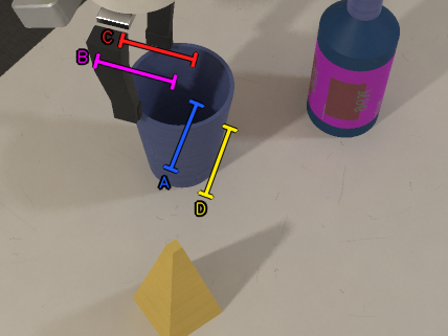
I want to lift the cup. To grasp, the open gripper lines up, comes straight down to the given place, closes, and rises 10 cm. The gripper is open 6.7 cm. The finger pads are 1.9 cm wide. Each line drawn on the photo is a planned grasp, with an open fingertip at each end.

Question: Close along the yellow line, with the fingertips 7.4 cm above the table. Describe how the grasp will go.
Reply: A finger hits the cup on the way in.
